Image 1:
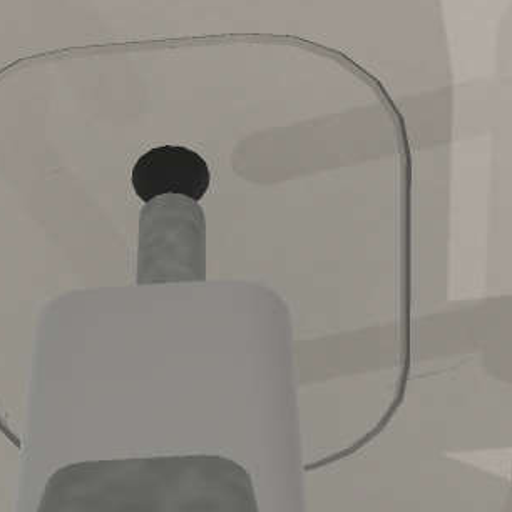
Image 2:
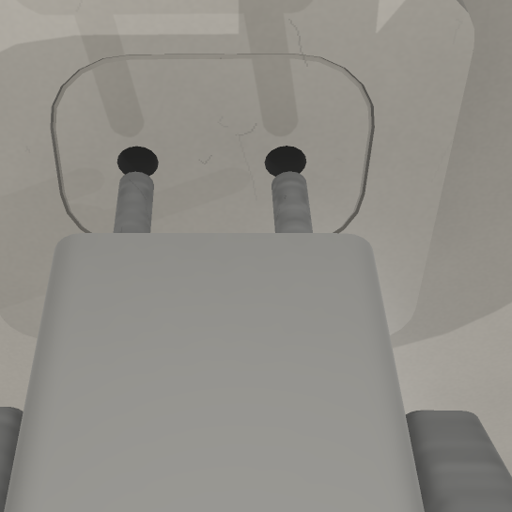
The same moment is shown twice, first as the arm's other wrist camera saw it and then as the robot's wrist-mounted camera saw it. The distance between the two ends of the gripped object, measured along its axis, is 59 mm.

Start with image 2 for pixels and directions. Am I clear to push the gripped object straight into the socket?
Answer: Yes. It's lined up and straight, so slide it straight in.
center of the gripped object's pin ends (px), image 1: (184,324)
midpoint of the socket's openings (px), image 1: (183,286)
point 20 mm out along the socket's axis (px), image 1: (183,486)
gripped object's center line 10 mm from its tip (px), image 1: (184,423)
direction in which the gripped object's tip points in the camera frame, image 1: [0.03, -0.65, 0.76]
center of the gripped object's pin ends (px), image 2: (212,182)
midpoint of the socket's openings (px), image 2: (211,162)
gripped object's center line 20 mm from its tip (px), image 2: (212,302)
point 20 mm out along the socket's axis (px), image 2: (211,274)
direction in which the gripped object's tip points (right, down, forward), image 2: [0.03, -0.65, 0.76]
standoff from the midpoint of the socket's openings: 0.004 m
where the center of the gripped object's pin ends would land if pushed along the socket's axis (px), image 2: (212,161)
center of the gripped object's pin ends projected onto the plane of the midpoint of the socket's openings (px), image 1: (184,287)
